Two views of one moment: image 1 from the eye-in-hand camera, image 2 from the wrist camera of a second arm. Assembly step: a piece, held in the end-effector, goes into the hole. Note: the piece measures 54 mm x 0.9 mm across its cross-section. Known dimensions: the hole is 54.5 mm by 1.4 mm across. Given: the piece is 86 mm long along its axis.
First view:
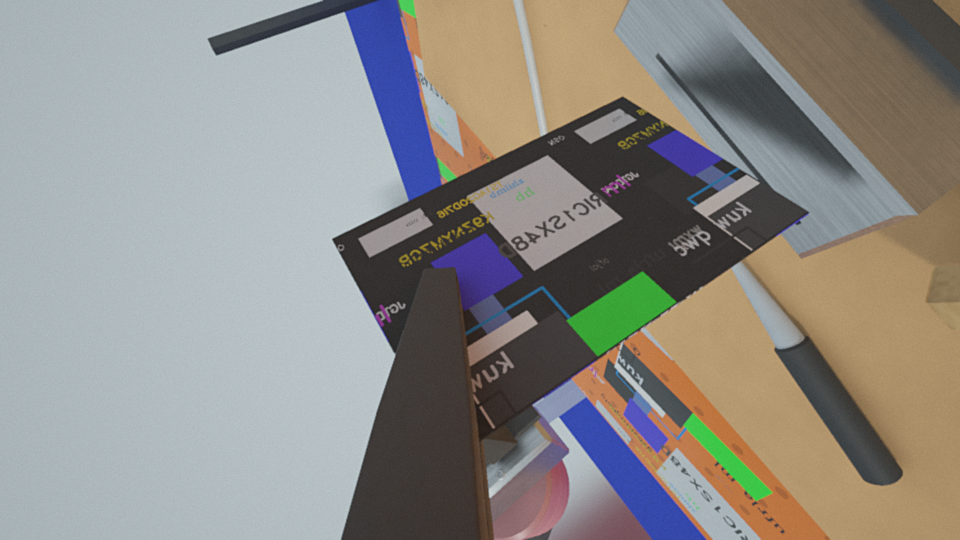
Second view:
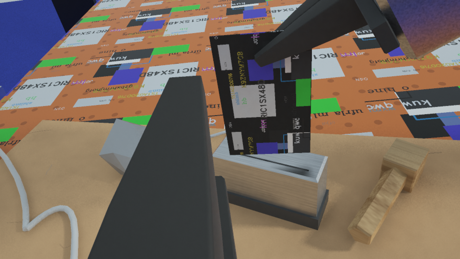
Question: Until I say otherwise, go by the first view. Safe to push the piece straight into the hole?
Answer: Not yet. Twist the piece 21 deg clockwise, as seen from its back end. Then push it straight in.
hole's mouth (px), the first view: (724, 134)
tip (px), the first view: (702, 147)
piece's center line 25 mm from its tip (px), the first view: (625, 191)
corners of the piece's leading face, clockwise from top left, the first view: (627, 98), (804, 207), (801, 210), (626, 101)
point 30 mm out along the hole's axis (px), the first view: (632, 186)
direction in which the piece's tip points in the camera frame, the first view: [0.84, -0.48, 0.26]
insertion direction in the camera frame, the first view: [0.84, -0.48, 0.26]
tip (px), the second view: (269, 153)
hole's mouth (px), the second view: (270, 161)
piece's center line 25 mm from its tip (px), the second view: (267, 124)
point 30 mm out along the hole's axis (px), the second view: (267, 127)
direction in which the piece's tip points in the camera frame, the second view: [0.12, 0.78, 0.61]
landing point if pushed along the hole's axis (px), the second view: (270, 161)
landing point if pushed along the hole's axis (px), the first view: (723, 135)
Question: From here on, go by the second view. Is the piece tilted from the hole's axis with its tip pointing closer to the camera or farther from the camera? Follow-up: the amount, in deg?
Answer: 0 deg
